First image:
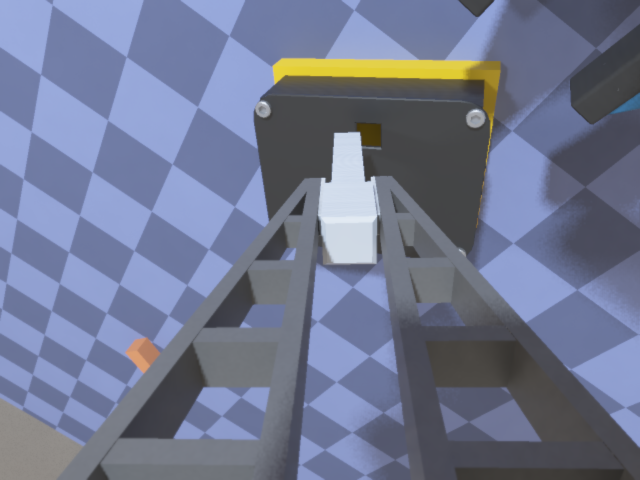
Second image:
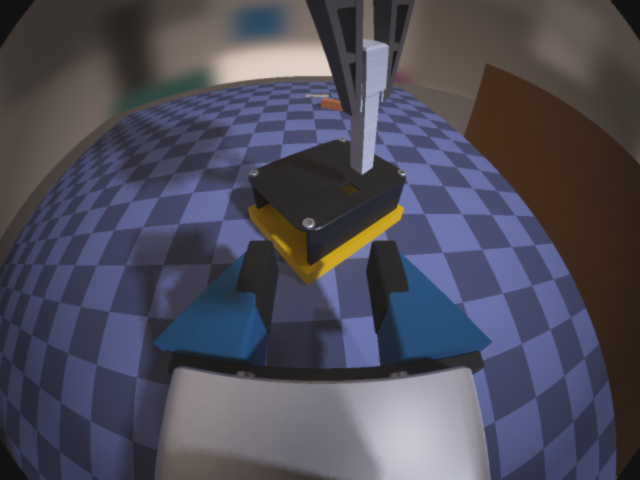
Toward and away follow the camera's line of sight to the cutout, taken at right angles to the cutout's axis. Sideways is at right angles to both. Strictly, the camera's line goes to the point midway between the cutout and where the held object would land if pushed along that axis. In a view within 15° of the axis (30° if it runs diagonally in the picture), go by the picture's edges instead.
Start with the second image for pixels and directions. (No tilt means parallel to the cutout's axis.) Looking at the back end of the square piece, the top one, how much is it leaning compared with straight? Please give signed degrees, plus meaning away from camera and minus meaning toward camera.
-15.1°
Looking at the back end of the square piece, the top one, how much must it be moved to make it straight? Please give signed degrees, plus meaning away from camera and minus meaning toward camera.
+15.1°
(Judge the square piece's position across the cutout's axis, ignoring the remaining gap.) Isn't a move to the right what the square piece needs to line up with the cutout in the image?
No
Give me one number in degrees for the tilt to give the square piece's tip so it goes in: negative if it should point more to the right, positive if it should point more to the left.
+4.0°
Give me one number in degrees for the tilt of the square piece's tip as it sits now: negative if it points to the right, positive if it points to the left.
-4.0°
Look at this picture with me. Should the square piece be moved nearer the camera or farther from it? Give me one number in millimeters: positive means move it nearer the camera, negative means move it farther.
+1.6 mm
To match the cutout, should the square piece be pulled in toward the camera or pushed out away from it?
Pulled in
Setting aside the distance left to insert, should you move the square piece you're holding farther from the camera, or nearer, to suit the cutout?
Nearer
